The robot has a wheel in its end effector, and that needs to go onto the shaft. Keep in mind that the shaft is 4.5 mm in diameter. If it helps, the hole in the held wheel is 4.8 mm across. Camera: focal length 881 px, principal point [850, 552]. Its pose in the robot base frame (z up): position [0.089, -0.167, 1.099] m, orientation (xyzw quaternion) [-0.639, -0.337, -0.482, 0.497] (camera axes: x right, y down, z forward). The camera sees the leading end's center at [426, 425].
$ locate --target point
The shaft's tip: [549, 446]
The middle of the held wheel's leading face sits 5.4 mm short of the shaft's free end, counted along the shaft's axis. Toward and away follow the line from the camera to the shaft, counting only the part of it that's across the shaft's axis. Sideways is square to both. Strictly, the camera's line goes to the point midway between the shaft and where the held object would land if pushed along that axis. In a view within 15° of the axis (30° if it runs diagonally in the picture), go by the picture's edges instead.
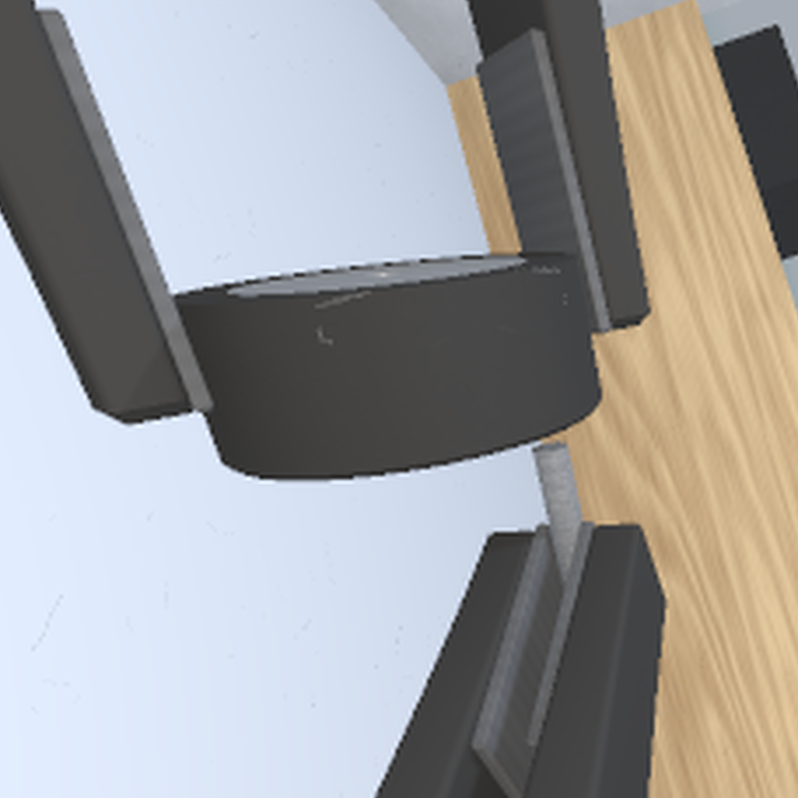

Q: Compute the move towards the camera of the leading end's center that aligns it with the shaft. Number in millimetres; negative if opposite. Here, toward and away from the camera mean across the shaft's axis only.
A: 0
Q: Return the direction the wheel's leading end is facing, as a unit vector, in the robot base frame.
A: [0.96, 0.13, -0.23]
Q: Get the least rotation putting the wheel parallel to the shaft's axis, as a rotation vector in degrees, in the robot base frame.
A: [0, 0, 0]
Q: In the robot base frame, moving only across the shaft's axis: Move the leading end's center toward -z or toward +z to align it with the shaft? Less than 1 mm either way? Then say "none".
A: +z
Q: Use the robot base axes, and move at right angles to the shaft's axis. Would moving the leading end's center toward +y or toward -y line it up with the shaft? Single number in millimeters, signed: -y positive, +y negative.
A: -5
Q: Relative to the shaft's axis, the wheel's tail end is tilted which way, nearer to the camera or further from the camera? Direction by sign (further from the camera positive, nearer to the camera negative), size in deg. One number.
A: 0
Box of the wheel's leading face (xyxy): [223, 384, 602, 483]
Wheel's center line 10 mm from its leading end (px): [404, 343]
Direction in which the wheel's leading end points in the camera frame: [0.07, 0.91, 0.40]
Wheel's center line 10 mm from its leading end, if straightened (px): [404, 343]
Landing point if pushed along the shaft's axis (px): [438, 466]
